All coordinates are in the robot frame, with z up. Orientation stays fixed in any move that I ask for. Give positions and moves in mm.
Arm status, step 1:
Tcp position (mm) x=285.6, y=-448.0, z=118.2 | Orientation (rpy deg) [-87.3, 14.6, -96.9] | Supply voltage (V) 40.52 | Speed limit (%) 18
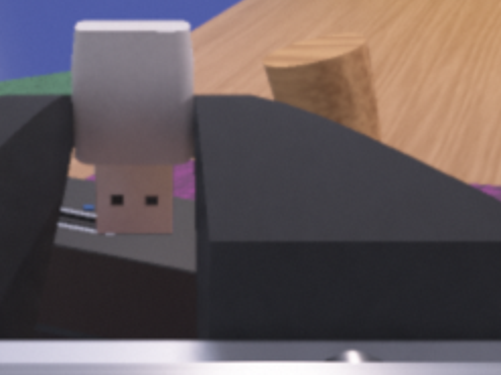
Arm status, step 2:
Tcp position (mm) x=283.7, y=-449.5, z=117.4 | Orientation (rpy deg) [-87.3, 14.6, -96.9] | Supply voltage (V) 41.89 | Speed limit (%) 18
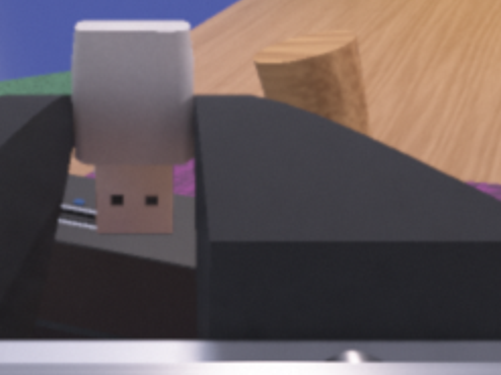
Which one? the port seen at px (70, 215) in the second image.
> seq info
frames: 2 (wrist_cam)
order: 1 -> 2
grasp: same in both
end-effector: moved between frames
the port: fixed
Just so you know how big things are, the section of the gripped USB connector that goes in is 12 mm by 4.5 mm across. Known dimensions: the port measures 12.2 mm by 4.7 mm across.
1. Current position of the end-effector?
x=283.7, y=-449.5, z=117.4
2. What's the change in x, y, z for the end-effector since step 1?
x=-1.9, y=-1.5, z=-0.8
